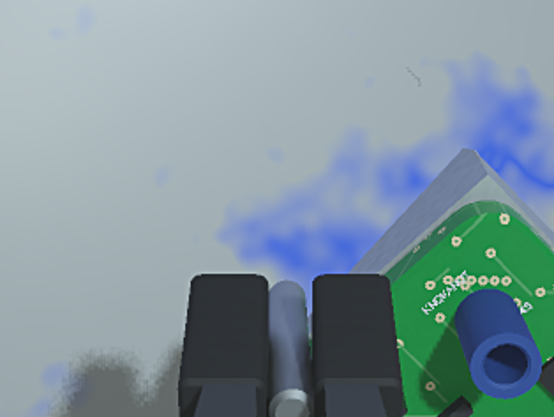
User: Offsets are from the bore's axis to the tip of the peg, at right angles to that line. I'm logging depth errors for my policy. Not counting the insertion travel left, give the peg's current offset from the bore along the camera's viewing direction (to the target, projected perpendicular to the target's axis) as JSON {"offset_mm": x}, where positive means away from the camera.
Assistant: {"offset_mm": -23.1}
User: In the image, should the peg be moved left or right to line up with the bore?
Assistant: Right
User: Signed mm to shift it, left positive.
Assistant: -24.8 mm
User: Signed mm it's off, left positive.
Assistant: 24.8 mm
